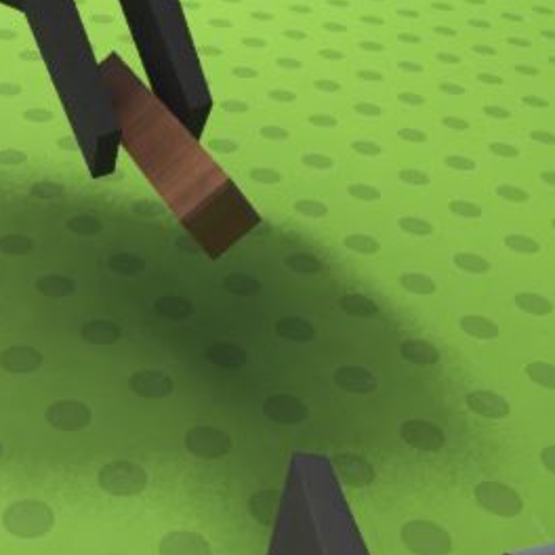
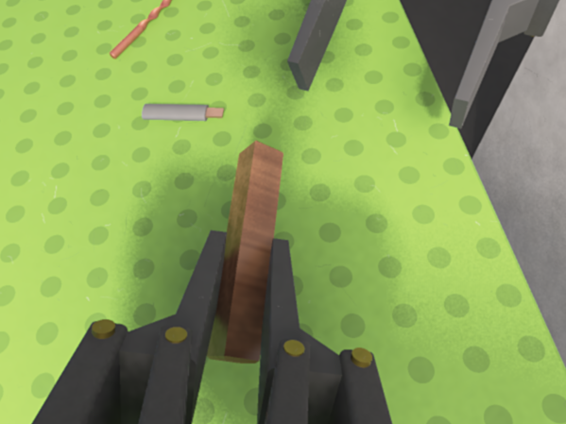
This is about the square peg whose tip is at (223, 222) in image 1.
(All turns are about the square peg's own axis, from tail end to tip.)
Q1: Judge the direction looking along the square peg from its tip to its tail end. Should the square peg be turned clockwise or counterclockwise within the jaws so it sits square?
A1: Clockwise
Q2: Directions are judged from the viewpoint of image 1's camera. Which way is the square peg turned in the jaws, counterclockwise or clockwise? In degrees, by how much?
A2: 27 degrees counterclockwise
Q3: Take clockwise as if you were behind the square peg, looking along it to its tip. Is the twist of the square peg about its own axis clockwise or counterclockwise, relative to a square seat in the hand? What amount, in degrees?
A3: 27 degrees clockwise
